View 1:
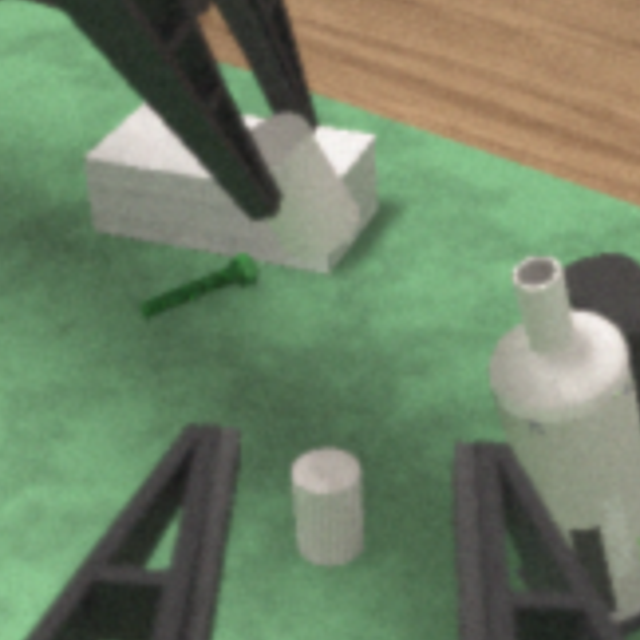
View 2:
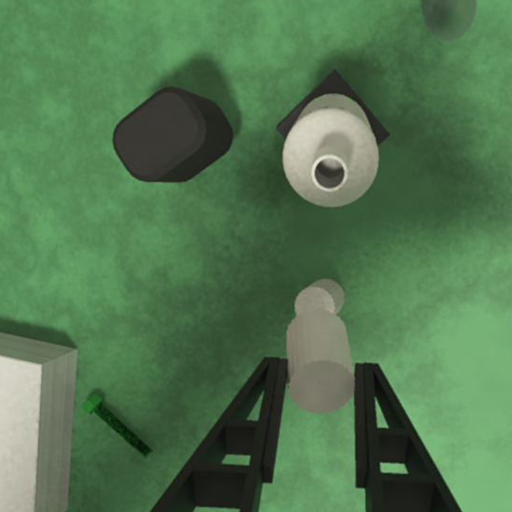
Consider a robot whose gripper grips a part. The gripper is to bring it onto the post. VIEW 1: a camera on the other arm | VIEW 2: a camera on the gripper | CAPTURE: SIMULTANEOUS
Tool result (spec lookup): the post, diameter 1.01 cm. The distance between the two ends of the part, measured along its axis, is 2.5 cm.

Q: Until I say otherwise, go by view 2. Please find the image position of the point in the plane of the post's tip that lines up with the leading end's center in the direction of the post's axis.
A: [317, 318]
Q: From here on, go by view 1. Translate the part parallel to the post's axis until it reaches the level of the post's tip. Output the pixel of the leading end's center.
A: [337, 271]
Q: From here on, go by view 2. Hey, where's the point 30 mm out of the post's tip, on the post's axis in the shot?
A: [327, 195]
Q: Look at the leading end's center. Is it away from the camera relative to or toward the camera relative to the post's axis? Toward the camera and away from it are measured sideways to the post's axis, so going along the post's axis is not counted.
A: away
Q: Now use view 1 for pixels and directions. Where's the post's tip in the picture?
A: [536, 272]
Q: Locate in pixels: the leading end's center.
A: [322, 228]
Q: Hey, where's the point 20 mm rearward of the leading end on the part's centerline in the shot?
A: [278, 159]
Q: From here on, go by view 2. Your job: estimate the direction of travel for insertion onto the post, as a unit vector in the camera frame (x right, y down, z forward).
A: [0.00, -0.40, 0.92]
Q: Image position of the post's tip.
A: [329, 173]
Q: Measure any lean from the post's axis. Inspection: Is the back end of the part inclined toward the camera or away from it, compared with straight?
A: The back end is inclined 9° away from the camera.
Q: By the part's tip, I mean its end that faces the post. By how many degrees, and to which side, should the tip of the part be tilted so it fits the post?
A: 6° to the right
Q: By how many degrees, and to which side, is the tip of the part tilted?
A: 6° to the left
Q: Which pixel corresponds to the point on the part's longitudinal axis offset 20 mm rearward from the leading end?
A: [320, 376]
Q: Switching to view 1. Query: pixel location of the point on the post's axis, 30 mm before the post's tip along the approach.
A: [508, 153]
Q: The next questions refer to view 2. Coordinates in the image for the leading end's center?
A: [316, 334]
